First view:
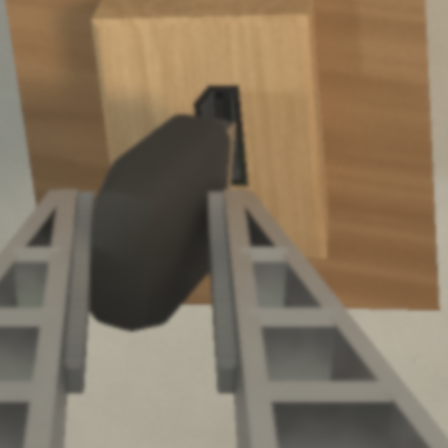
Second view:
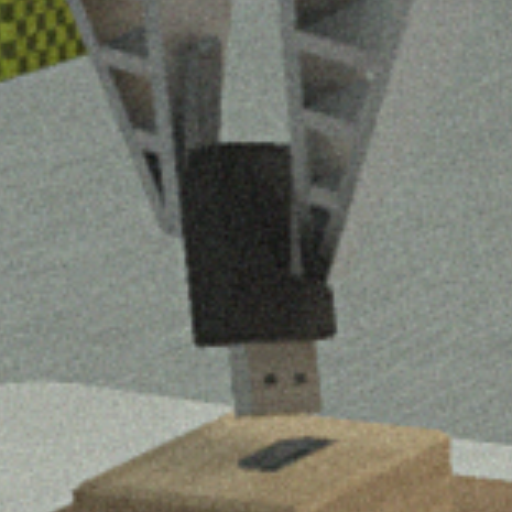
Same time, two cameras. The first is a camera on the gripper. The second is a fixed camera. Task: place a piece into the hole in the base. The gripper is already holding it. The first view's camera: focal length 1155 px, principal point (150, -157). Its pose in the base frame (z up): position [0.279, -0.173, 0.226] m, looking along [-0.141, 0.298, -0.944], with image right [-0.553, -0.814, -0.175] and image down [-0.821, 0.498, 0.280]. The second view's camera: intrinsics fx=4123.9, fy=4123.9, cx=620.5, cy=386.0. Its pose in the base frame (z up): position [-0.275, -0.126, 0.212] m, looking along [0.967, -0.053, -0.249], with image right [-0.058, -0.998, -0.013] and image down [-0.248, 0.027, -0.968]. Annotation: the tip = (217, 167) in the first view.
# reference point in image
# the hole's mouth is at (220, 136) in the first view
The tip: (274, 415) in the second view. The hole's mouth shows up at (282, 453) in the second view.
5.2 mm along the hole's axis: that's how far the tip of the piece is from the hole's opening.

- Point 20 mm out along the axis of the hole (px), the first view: (201, 217)
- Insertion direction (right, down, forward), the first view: [0.17, -0.28, 0.94]
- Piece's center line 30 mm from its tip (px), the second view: (249, 172)
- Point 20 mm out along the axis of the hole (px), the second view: (277, 295)
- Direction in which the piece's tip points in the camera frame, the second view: [0.10, 0.99, -0.04]
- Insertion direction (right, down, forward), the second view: [0.01, 0.97, 0.25]
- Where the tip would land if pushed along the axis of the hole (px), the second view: (275, 457)
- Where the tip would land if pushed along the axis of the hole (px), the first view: (221, 147)
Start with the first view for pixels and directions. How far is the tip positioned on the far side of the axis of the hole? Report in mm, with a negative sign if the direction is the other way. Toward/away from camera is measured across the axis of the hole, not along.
2
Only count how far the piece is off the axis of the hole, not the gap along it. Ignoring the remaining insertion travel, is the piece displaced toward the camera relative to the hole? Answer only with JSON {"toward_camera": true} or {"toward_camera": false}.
{"toward_camera": false}
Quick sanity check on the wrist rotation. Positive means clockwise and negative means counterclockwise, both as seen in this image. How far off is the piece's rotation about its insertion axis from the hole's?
7°
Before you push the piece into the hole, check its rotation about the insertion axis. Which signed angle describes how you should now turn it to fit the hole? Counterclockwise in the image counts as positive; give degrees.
+7°
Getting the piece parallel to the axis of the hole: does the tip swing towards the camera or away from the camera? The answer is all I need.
Towards
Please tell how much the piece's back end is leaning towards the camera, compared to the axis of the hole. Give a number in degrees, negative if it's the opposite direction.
9
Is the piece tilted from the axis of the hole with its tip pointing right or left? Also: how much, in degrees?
Right, 15 deg
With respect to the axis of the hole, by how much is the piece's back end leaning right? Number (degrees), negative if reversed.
-15
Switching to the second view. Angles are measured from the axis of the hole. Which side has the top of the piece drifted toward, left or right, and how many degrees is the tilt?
Left, 4°
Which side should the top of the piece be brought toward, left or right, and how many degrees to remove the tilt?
Right, 4°
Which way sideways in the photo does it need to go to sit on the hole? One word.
right
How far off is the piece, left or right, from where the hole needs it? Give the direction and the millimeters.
1 mm left
